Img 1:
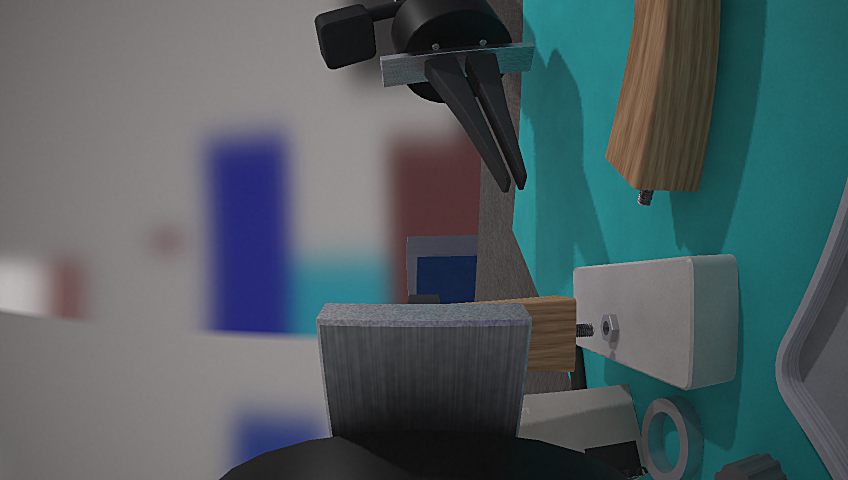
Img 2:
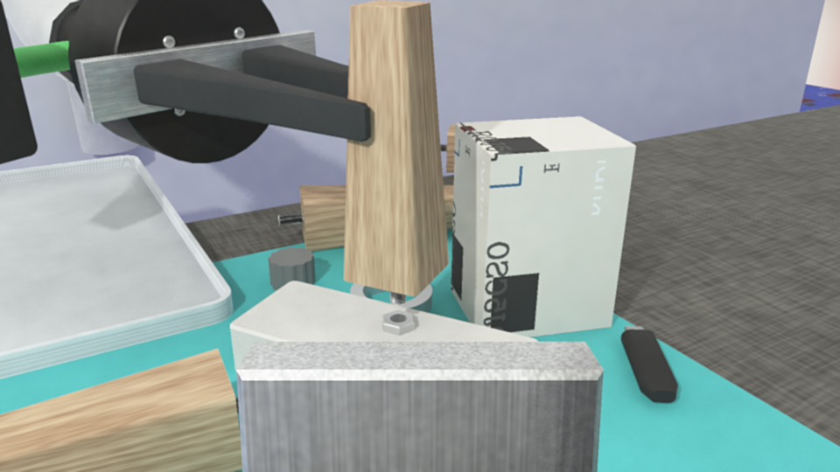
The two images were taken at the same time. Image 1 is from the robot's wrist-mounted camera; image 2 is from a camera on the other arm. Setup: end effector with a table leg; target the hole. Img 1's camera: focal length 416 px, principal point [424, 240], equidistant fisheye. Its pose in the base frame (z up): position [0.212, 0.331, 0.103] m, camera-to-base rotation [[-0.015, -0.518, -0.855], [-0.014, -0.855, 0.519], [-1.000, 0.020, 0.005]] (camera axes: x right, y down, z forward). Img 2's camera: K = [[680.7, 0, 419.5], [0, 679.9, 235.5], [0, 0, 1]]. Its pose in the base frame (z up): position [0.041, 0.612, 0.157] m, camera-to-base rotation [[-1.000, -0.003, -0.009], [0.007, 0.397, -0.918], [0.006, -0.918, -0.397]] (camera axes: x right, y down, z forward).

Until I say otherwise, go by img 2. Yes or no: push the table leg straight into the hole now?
Yes. It's lined up and straight, so push it straight in.
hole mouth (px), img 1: [605, 328]
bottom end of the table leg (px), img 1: [591, 329]
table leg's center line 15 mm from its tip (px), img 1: [560, 331]
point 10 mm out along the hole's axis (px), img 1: [585, 329]
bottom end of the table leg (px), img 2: [398, 302]
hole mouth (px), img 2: [398, 318]
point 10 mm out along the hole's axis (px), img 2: [398, 295]
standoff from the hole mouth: 6.9 mm
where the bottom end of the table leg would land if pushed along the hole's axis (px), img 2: [398, 317]
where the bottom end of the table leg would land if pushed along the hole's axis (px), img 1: [606, 328]
